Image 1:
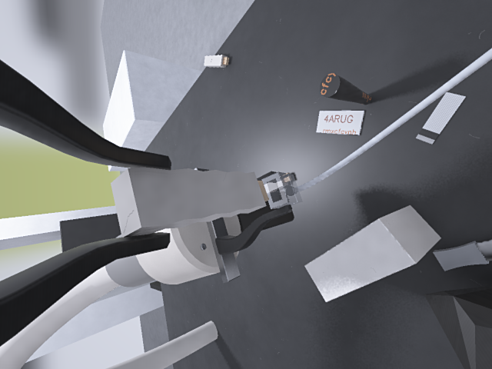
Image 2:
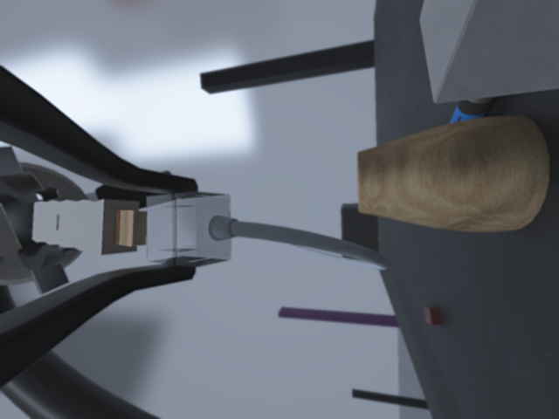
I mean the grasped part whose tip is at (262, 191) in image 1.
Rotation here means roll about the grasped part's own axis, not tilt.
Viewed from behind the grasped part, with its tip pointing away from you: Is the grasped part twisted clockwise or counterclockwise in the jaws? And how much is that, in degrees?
19° counterclockwise
